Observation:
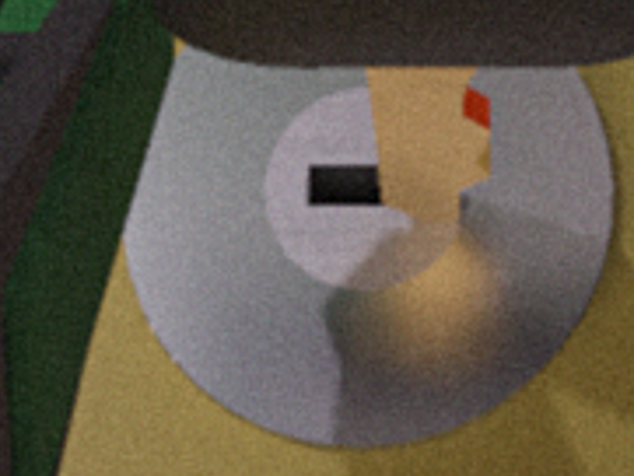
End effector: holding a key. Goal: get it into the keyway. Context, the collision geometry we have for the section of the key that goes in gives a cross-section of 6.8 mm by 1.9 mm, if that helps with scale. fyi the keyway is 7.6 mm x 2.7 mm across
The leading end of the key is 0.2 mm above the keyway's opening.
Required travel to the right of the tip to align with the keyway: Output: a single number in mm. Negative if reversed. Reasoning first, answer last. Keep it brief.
Tip at (440, 206), keyway at (367, 185)
Gap along the axis ≈ 0.2 mm
Pushed straight in, it lands at (441, 206)
Its miss has a component of 71.3 px to the right
Scale that way ≈ 16.08 px/mm
Offset = 71.3 / 16.08 = 4.4 mm
Answer: -4.4

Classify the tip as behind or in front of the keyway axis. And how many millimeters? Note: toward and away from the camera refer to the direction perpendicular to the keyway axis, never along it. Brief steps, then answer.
Tip at (440, 206), keyway at (367, 185)
Gap along the axis ≈ 0.2 mm
Pushed straight in, it lands at (441, 206)
Its miss has a component of 29.2 px toward the viewer
Scale that way ≈ 15.87 px/mm
Offset = 29.2 / 15.87 = 1.8 mm
Answer: 1.8 mm in front

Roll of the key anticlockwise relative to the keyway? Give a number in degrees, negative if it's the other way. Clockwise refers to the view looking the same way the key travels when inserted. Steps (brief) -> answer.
Across its tip, its midline runs from (424, 206) to (457, 205)
Matched to the keyway, that would run from (424, 206) to (457, 205)
So it's rolled about 0°
Answer: 0
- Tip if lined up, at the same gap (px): (367, 184)
